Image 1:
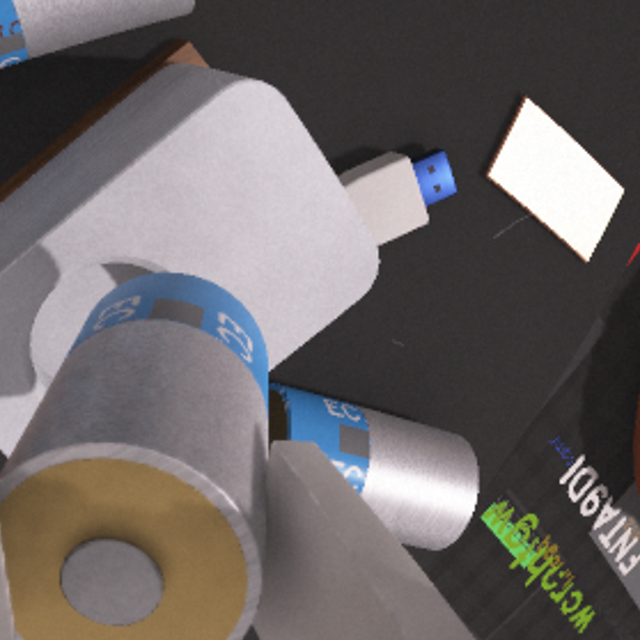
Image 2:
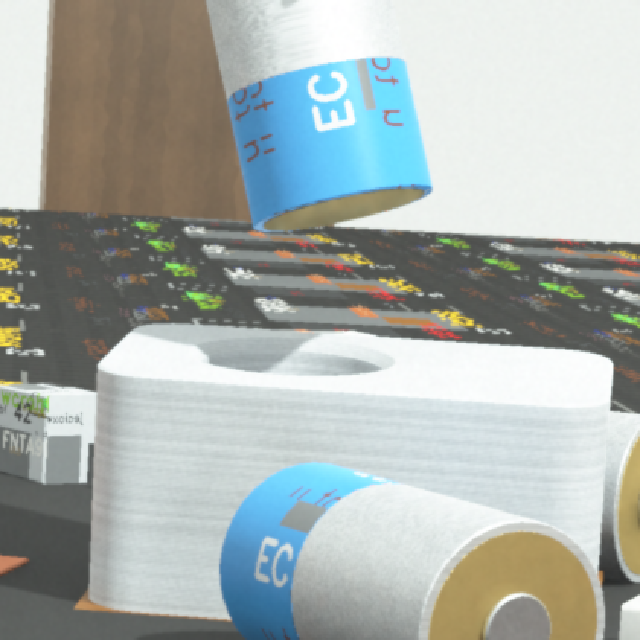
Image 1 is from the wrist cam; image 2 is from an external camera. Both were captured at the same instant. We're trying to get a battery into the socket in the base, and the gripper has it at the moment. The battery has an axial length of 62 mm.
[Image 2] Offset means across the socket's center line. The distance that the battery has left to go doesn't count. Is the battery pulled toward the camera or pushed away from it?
pushed
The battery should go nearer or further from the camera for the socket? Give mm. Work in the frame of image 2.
Nearer, 2.4 mm.
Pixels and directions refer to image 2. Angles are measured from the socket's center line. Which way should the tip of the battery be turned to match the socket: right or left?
Left
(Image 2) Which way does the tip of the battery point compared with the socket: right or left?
Right
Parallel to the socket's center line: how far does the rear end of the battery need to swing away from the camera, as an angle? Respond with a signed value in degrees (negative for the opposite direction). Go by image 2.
-16
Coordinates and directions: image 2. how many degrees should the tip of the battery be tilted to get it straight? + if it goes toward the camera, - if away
-16°
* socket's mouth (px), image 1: (114, 345)
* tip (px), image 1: (172, 365)
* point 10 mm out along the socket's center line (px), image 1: (125, 366)
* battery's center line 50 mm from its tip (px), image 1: (128, 524)
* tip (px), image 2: (343, 210)
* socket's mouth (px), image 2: (292, 356)
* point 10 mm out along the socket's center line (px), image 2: (294, 301)
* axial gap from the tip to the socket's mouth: 26.7 mm
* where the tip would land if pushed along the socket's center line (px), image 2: (336, 356)
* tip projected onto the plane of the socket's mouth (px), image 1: (134, 310)
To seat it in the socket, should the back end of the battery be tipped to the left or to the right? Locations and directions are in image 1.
right
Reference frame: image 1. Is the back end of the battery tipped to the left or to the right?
left
